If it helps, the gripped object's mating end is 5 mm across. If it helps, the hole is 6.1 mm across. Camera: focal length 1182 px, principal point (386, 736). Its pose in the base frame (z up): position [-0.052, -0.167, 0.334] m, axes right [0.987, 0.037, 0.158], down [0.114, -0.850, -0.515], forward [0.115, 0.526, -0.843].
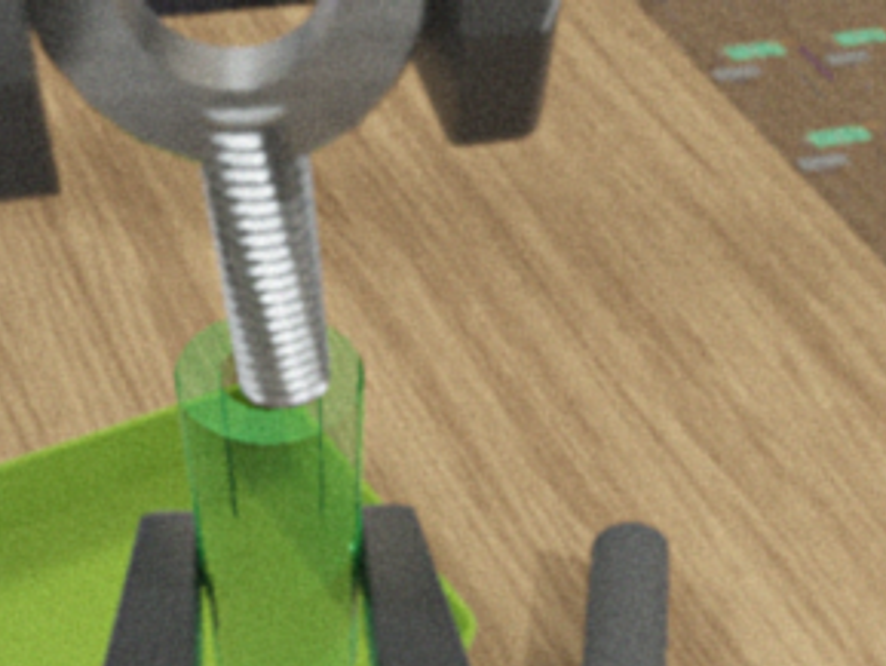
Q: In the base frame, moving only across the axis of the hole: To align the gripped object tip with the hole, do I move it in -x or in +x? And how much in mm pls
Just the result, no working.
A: -x, 2 mm
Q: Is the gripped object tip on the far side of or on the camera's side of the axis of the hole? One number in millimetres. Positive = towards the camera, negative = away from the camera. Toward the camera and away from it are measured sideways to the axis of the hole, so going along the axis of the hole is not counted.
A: +5
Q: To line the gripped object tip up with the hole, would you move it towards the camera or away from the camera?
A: Away
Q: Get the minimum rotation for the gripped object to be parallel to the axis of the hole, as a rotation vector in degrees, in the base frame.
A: [-1, 4, 0]
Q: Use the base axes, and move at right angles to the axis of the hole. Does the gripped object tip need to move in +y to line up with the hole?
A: Yes
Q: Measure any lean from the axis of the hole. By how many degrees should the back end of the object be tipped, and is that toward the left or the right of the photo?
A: 4°, toward the right.
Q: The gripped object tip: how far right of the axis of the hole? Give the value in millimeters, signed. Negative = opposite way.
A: +1
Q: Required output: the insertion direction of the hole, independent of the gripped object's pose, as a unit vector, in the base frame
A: [0.12, 0.00, -0.99]
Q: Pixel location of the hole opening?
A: (269, 374)
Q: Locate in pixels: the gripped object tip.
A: (286, 378)
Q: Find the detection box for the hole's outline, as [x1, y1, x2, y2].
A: [218, 339, 321, 410]
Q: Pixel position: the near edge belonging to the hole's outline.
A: (271, 410)
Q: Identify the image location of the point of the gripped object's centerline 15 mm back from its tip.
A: (246, 108)
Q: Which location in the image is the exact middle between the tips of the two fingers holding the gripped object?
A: (260, 117)
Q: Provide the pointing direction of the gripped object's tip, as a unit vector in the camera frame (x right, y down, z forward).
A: [0.04, 0.51, 0.86]
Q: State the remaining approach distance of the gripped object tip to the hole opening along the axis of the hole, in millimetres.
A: 4 mm
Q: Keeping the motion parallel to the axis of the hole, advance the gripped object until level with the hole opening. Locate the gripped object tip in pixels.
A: (288, 437)
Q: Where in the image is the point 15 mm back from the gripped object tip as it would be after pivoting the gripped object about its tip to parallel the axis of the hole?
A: (273, 105)
